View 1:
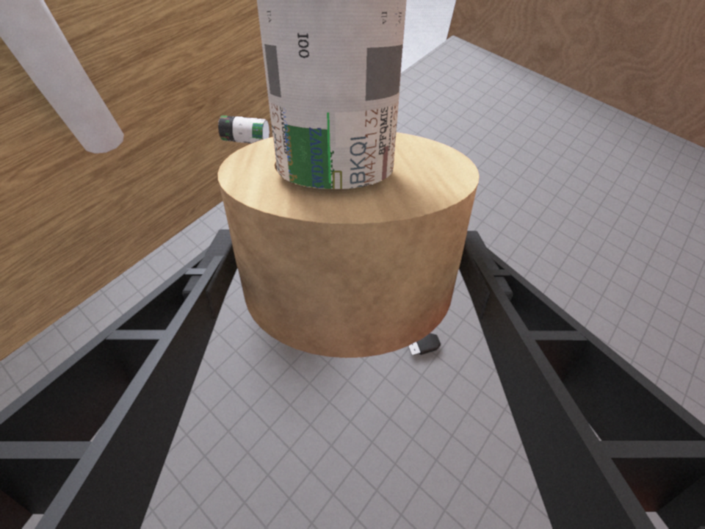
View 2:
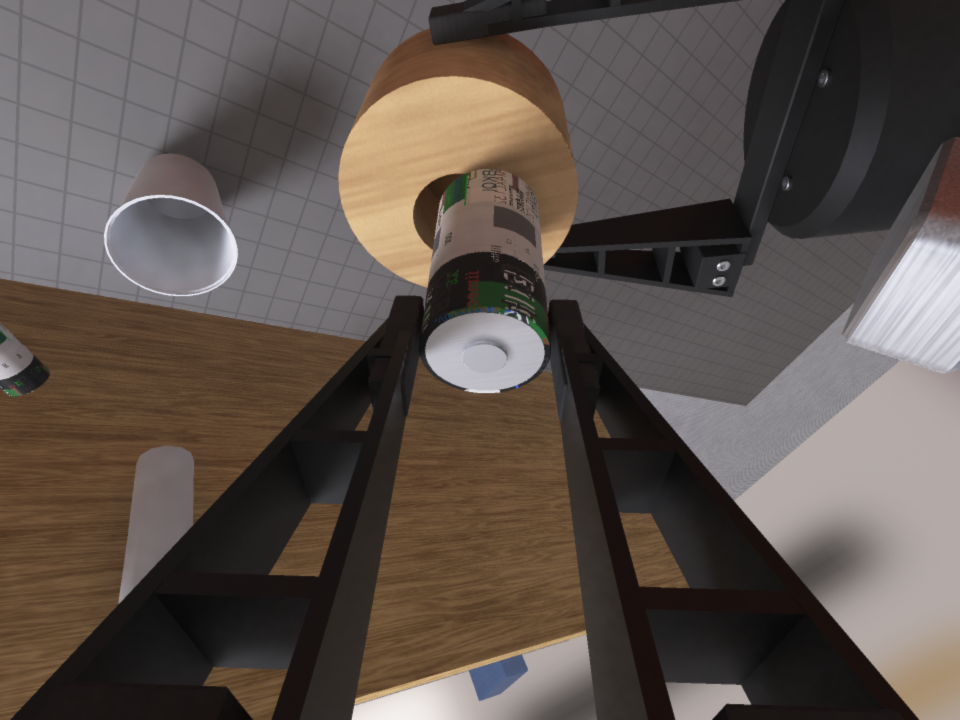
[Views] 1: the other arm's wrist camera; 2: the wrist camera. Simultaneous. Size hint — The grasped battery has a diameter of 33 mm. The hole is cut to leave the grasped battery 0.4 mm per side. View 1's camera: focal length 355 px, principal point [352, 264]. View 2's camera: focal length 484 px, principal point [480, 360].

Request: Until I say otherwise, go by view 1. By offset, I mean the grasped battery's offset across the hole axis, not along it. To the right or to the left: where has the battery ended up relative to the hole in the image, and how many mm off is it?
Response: To the right, 2 mm
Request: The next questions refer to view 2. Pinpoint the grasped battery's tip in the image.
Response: [488, 215]
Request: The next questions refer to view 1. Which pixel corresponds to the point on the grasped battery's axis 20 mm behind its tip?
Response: [334, 89]
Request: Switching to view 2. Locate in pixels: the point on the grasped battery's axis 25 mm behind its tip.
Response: [487, 263]
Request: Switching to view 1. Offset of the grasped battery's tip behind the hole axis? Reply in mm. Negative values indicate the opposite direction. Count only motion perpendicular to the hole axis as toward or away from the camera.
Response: -9
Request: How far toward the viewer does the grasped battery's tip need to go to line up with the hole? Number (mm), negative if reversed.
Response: -9
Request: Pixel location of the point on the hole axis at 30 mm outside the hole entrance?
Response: [326, 49]
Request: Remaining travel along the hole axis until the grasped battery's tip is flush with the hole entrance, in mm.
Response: 2 mm
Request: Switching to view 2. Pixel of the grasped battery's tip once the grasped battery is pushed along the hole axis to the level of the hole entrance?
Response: [488, 211]
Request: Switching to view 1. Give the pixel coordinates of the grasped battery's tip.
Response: [335, 166]
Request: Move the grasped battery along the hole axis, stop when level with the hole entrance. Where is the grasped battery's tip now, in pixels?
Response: [335, 173]
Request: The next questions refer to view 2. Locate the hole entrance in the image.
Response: [462, 220]
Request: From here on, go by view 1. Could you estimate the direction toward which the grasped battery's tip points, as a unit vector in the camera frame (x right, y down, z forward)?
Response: [-0.01, 0.81, 0.58]
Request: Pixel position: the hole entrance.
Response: [329, 162]
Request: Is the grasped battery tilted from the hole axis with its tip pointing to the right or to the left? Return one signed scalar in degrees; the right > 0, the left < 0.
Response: 0
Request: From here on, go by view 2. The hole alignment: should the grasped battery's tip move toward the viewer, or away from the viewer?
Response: Away
